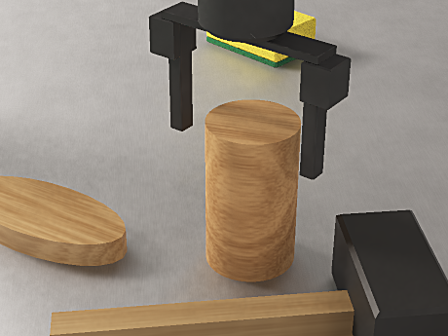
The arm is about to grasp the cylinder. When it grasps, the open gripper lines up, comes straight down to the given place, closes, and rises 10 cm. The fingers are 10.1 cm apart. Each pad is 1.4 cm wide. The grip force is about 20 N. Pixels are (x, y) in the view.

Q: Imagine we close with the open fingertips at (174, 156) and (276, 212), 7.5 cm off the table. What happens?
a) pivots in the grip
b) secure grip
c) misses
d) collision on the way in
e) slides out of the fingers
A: e
